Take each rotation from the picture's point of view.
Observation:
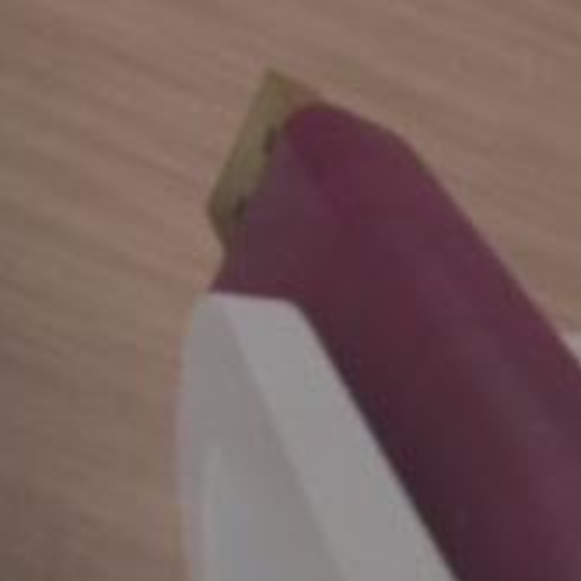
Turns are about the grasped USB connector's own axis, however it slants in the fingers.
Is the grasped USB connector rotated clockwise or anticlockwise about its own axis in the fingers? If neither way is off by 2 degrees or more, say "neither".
Clockwise
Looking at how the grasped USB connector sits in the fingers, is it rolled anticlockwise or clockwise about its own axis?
Clockwise
